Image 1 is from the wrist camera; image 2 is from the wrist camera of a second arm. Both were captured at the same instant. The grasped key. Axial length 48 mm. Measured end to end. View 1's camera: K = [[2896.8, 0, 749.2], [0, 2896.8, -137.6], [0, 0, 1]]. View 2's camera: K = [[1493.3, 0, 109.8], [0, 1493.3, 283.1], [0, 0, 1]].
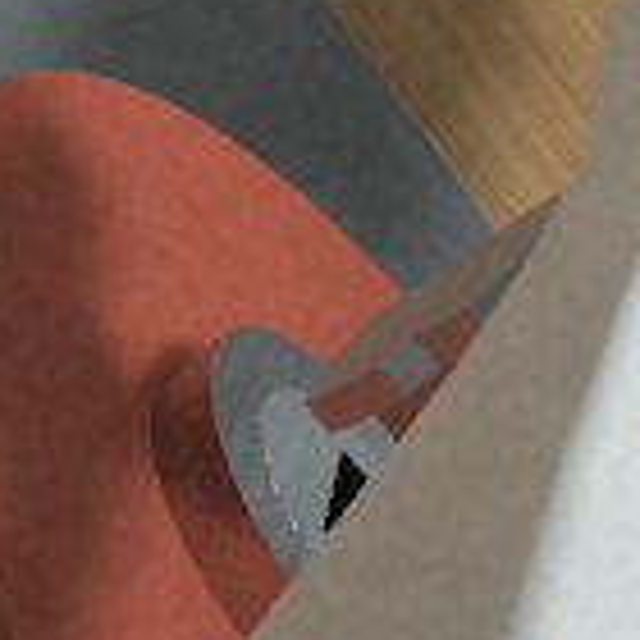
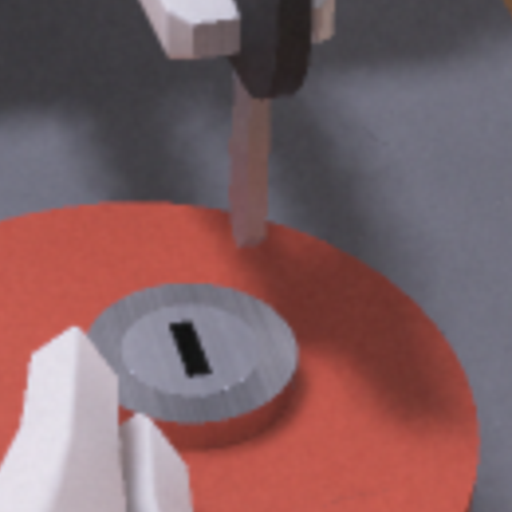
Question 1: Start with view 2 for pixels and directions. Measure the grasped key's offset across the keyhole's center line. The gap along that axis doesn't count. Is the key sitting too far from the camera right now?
Yes
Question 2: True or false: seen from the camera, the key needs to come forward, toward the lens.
True
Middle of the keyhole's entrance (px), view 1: x=347, y=505
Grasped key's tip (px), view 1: x=321, y=406
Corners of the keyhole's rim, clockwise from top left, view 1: x=341, y=448, x=371, y=483, x=354, y=566, x=321, y=529
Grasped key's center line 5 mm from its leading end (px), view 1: x=403, y=351
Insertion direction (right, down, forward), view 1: [-0.81, 0.57, 0.15]
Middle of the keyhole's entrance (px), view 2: x=189, y=348
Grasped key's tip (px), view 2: x=245, y=240
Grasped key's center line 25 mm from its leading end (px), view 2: x=249, y=23
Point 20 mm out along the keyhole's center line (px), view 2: x=191, y=187
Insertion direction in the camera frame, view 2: [0.03, 0.78, 0.62]
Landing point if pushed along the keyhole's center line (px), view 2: x=243, y=285
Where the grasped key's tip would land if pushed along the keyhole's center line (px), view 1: x=222, y=475
